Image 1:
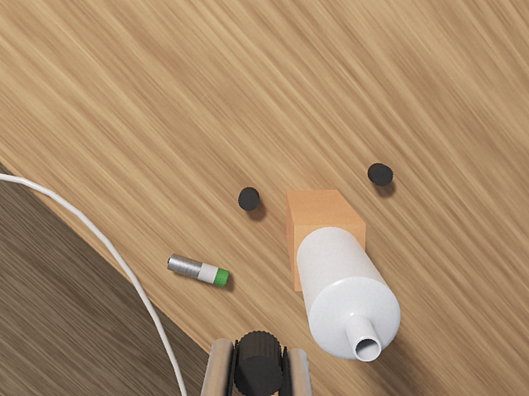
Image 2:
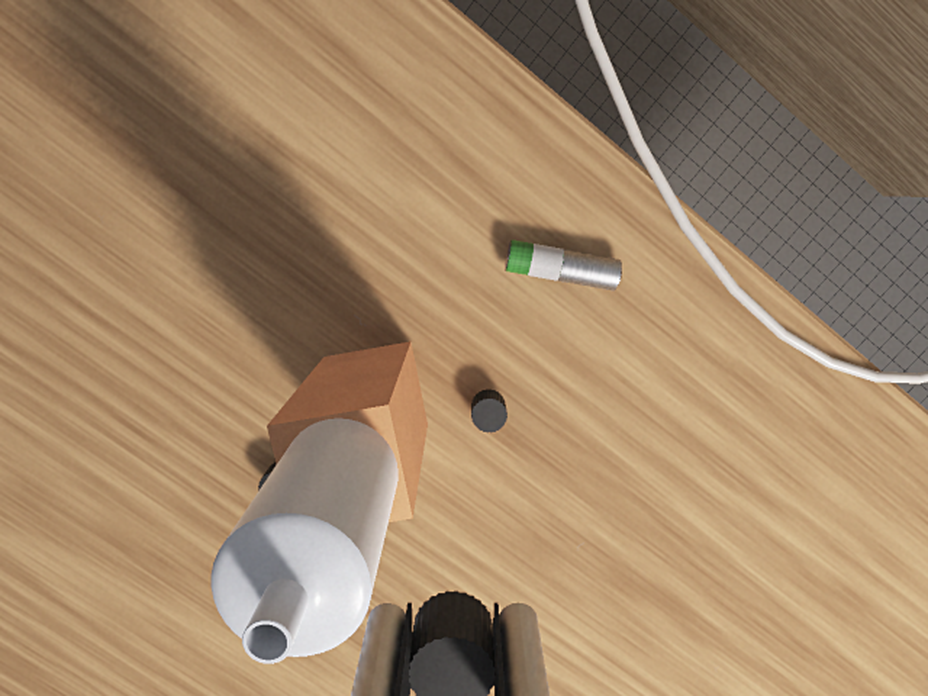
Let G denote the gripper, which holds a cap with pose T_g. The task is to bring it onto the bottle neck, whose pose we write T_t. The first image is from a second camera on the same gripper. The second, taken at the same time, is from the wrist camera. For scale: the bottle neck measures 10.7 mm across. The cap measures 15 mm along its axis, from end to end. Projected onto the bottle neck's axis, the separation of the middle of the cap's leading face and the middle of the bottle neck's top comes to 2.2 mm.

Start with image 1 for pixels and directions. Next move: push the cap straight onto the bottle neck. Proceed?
Not yet. Move the cap 39 mm right and 9 mm away from the camera. Then push it straight on.

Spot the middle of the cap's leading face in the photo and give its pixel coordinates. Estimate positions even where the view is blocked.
[258, 350]

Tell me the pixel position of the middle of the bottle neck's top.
[367, 349]

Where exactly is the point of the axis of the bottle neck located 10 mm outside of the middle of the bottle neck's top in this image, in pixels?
[374, 365]

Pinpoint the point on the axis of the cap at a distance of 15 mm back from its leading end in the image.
[258, 376]

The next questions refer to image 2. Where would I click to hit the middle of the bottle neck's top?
[266, 642]

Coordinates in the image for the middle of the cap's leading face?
[453, 625]

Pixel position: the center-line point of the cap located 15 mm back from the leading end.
[451, 673]

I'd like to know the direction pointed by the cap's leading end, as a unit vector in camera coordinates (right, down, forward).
[0.00, -0.24, 0.97]

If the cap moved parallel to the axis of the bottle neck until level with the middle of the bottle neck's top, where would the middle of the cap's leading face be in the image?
[453, 619]

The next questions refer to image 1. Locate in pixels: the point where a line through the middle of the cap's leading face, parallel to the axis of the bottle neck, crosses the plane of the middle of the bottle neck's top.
[259, 347]

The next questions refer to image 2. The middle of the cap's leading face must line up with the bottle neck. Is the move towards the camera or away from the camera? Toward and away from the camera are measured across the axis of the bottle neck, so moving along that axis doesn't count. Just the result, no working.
Away

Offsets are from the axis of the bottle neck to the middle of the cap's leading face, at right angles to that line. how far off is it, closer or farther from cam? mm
closer, 15 mm
